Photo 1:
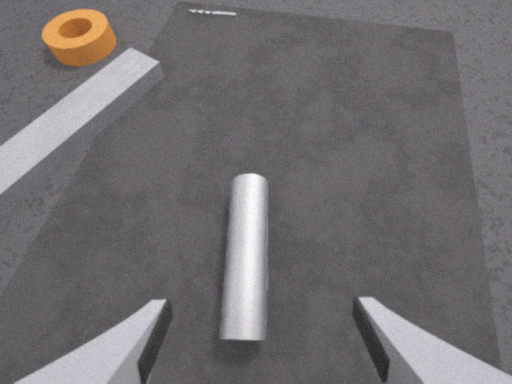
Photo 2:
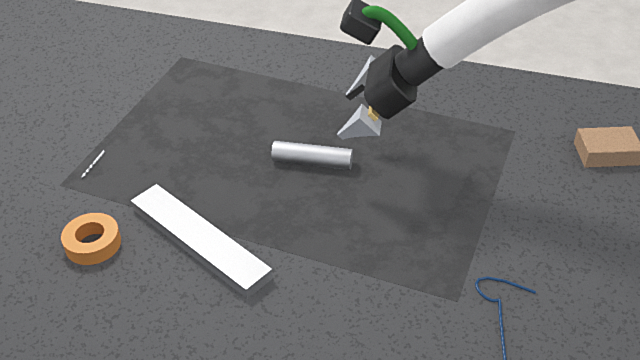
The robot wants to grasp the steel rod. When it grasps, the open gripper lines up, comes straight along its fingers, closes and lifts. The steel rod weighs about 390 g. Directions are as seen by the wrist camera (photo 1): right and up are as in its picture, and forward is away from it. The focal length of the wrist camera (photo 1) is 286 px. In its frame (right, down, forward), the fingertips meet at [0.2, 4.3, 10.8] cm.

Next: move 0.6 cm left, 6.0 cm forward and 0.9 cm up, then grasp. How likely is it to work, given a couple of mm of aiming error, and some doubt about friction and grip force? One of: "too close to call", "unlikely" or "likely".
too close to call

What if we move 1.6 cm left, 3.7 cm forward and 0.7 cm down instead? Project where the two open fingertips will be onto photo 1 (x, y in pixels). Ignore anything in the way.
[162, 292] and [295, 290]
